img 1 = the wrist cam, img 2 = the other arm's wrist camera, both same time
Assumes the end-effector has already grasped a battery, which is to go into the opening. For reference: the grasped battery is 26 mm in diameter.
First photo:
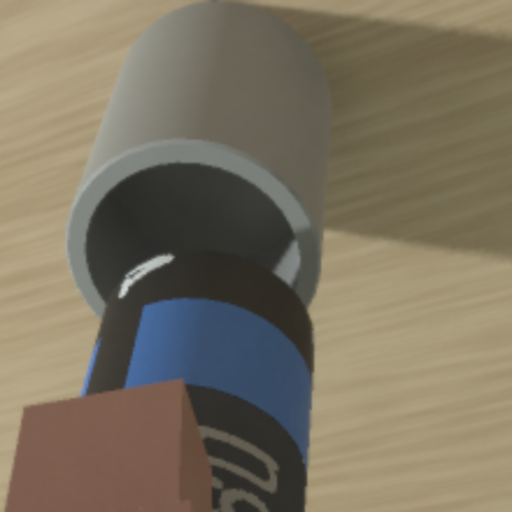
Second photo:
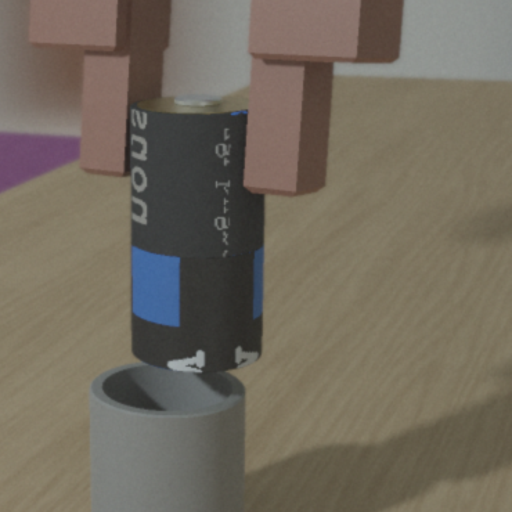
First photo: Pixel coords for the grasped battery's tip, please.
(208, 341)
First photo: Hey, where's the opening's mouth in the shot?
(191, 263)
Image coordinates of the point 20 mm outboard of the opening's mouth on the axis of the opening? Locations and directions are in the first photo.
(169, 370)
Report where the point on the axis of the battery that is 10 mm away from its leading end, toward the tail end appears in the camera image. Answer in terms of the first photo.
(198, 396)
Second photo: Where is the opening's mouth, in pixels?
(167, 386)
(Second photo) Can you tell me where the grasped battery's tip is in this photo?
(196, 351)
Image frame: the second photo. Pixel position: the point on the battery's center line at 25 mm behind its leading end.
(197, 230)
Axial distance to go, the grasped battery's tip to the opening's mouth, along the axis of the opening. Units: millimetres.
8 mm
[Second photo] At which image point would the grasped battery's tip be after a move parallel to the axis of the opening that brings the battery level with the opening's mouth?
(196, 389)
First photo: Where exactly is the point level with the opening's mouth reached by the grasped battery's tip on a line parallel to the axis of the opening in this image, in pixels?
(215, 300)
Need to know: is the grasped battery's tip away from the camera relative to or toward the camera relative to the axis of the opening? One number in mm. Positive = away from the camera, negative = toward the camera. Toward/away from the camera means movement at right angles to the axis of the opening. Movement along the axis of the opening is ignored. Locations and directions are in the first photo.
5
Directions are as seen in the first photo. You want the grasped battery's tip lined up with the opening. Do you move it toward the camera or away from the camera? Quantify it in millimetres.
5 mm toward
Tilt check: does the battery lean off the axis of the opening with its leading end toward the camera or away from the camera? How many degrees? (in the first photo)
0.2° away
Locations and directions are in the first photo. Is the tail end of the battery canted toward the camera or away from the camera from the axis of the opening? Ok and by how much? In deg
0.2° toward
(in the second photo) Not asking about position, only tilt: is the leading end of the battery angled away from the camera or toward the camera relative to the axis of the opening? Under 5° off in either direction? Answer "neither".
neither
